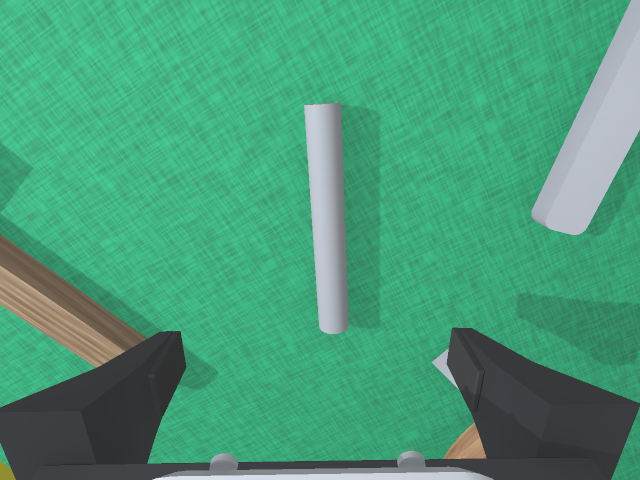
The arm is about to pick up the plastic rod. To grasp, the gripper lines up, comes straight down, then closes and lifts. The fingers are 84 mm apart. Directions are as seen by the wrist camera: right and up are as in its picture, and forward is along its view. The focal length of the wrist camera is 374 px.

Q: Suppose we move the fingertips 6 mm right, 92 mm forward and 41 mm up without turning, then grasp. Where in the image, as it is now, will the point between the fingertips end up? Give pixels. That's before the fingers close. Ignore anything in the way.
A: [328, 228]

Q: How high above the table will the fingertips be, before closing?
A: 9 mm

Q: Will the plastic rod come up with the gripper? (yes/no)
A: yes

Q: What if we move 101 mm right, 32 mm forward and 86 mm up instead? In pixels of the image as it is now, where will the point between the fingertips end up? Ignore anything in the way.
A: [568, 111]

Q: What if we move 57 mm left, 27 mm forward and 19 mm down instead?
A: [170, 377]

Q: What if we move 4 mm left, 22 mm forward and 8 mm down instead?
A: [305, 352]

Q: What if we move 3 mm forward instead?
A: [315, 344]

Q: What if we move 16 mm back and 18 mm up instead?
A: [316, 299]

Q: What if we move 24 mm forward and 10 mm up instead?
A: [317, 302]

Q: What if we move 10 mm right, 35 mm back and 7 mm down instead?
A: [360, 424]

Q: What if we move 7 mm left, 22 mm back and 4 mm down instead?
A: [288, 387]
